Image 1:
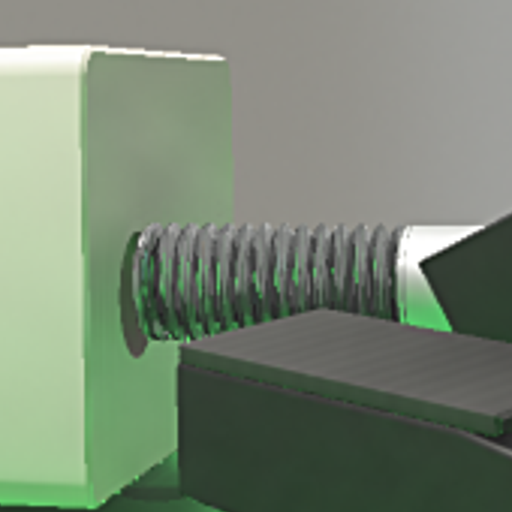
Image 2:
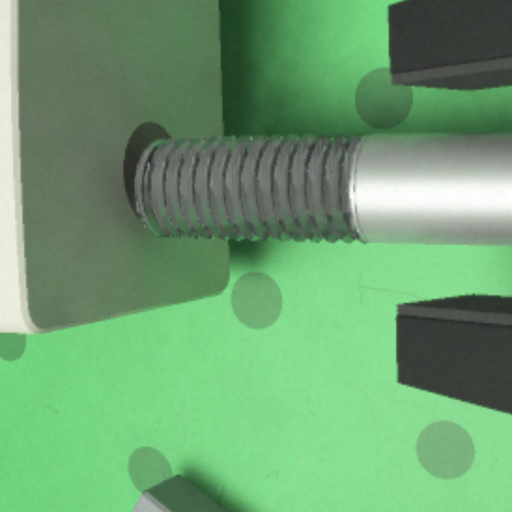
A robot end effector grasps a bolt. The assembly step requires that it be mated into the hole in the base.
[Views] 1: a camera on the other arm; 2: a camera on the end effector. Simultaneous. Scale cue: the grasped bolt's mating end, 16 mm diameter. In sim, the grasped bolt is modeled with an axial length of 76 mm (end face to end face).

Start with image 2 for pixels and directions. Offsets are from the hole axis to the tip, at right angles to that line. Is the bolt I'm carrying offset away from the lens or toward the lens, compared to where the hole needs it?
It's offset toward the lens.
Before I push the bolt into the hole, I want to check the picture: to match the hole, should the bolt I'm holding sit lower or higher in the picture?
higher
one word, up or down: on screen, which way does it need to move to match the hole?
up
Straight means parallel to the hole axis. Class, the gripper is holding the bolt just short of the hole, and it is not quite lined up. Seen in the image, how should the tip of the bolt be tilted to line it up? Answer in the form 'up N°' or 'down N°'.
down 2.8°
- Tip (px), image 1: (150, 281)
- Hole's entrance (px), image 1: (137, 294)
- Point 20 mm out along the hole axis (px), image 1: (282, 296)
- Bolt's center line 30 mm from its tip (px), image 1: (370, 285)
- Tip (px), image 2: (160, 187)
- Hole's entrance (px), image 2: (153, 174)
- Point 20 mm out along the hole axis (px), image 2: (264, 166)
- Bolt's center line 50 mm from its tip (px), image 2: (471, 188)
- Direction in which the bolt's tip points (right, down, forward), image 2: [-0.94, -0.01, 0.35]
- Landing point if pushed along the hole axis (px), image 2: (147, 188)
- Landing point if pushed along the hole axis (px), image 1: (132, 281)
